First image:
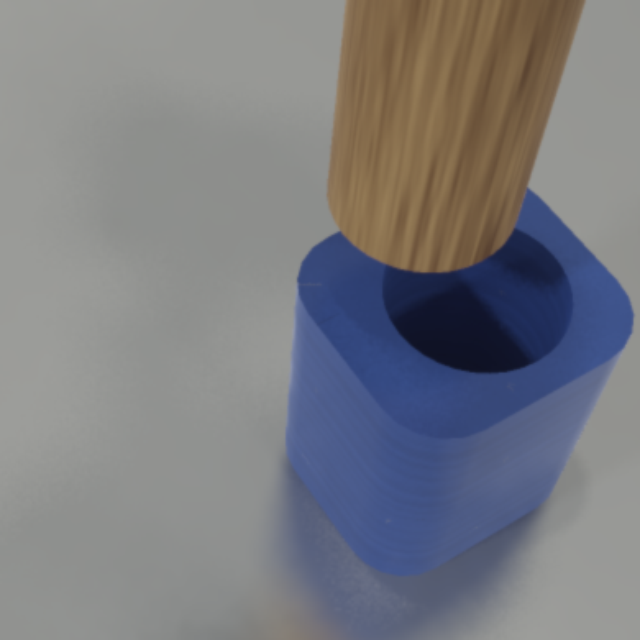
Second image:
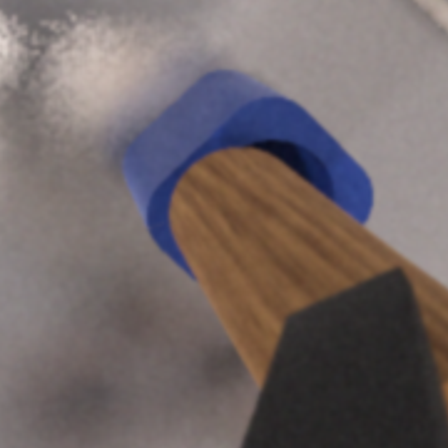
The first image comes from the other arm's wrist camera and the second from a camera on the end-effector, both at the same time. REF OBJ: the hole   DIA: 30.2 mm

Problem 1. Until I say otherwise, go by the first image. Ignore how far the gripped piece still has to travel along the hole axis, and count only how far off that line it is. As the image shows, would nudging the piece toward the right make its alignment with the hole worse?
No
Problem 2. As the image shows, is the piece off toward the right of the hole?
No
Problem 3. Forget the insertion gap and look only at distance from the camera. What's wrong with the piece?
Too far from the camera.
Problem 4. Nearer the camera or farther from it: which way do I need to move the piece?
Nearer the camera.
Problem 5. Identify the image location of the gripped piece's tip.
(423, 195)
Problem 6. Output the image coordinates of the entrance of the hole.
(477, 292)
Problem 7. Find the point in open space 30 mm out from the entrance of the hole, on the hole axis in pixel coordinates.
(516, 159)
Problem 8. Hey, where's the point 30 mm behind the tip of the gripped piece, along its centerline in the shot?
(455, 34)
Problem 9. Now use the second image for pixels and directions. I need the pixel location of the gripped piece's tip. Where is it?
(237, 212)
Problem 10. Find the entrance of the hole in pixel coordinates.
(271, 203)
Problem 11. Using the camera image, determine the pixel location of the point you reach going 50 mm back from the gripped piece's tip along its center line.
(306, 292)
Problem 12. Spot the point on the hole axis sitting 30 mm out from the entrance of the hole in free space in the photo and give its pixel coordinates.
(309, 240)
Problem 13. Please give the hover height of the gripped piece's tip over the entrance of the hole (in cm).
1.66 cm
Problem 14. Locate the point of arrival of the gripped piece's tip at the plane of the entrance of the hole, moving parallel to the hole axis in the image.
(221, 193)
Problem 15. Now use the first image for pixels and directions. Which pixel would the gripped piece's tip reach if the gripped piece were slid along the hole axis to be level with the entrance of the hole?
(408, 265)
